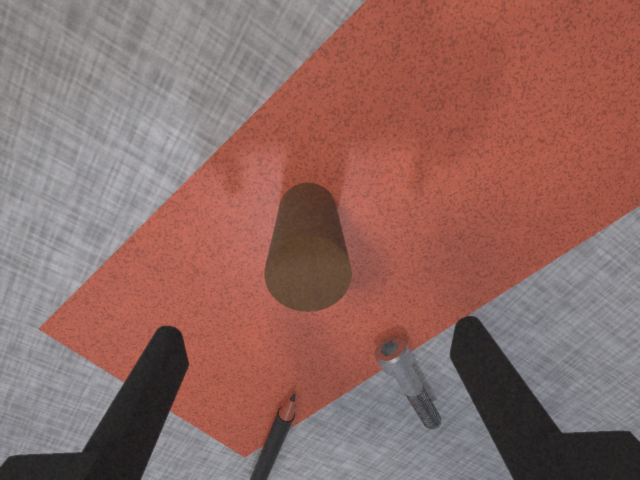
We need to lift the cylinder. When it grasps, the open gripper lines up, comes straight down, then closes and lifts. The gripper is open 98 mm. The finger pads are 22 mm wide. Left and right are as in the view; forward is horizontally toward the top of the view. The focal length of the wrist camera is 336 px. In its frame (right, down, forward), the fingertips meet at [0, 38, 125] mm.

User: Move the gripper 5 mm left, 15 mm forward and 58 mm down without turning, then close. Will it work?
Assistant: Yes

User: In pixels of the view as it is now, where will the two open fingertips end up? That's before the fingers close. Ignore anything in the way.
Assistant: [209, 242] and [402, 237]

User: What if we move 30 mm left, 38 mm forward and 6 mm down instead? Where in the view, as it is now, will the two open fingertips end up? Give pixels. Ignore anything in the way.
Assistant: [83, 248] and [374, 241]

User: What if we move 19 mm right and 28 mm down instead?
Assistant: [250, 300] and [467, 293]

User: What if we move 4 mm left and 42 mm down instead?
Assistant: [207, 284] and [409, 278]

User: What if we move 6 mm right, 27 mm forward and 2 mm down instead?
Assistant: [195, 280] and [478, 272]
